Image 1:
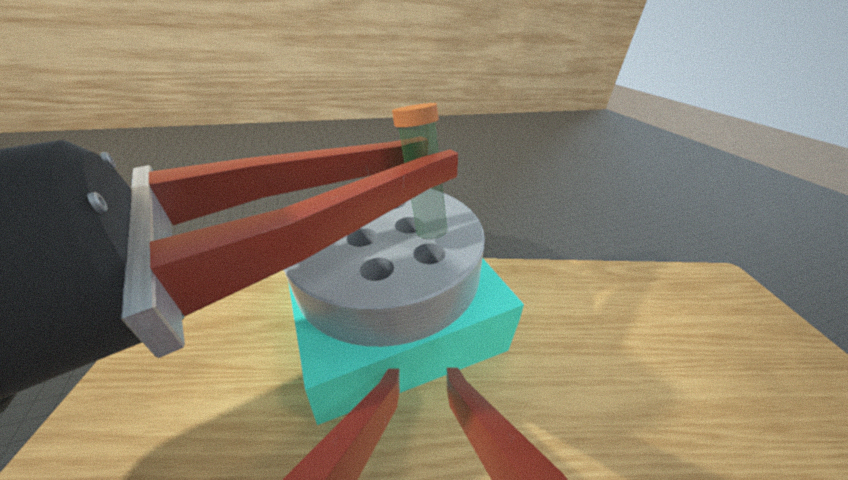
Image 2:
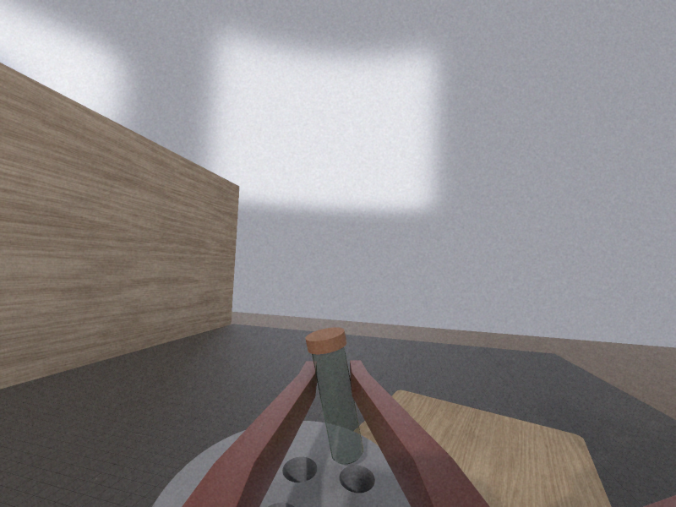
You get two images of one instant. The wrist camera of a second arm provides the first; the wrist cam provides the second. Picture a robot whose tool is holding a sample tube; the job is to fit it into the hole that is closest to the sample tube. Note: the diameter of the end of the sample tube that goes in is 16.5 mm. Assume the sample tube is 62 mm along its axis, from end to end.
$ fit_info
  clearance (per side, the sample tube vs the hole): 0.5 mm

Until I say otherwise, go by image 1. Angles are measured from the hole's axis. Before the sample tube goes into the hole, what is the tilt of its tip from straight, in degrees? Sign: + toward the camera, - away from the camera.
+10°
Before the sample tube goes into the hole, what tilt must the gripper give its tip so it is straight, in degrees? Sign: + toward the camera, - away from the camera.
-10°
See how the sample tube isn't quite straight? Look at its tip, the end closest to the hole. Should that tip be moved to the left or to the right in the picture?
Left
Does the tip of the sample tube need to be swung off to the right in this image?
No.
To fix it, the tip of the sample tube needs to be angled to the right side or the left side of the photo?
It needs to be angled to the left side.
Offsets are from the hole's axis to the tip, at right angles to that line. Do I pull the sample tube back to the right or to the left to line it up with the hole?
left
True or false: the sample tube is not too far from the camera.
False
